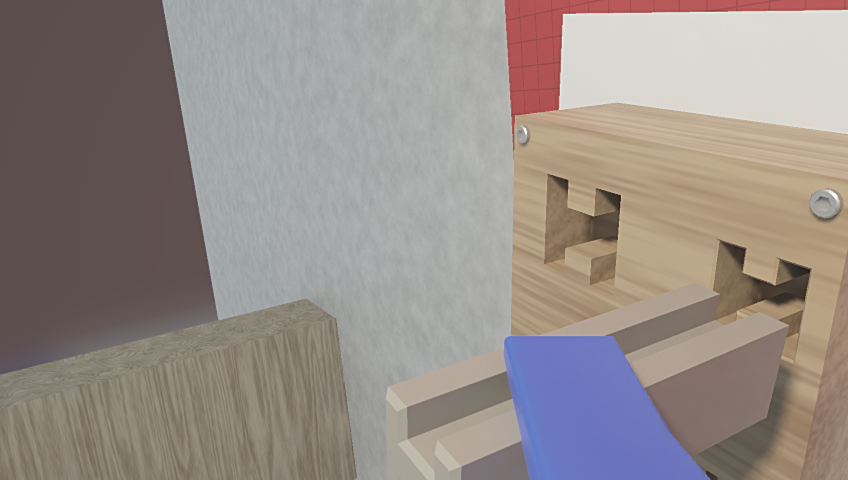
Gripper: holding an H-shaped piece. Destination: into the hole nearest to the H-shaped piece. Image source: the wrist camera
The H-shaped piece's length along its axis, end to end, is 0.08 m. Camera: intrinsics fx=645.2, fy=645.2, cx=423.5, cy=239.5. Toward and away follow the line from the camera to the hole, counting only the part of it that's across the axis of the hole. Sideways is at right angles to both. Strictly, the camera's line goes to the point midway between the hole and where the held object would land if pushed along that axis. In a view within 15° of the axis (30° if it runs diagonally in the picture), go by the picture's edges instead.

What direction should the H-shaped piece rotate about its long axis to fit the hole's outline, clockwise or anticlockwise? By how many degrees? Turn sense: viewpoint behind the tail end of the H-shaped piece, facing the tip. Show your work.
Across its tip, its midline runs from (695, 326) to (775, 368)
Matched to the hole, that would run from (694, 328) to (776, 366)
So it's rolled about 3° clockwise
So: 3° anticlockwise

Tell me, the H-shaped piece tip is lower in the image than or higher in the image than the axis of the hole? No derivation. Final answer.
Lower

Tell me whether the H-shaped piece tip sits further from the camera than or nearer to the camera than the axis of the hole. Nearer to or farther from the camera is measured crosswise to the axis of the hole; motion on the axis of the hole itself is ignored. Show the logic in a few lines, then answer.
Tip at (733, 346), hole at (753, 299)
Gap along the axis ≈ 19.0 mm
Pushed straight in, it lands at (785, 324)
Its miss has a component of 15.6 px nearer to the camera
Scale that way ≈ 3.69 px/mm
Offset = 15.6 / 3.69 = 4.2 mm
So: Nearer

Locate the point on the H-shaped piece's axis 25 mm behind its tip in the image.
(653, 380)

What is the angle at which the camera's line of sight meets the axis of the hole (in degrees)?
38

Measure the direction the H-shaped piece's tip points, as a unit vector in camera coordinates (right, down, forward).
[0.86, -0.19, 0.47]
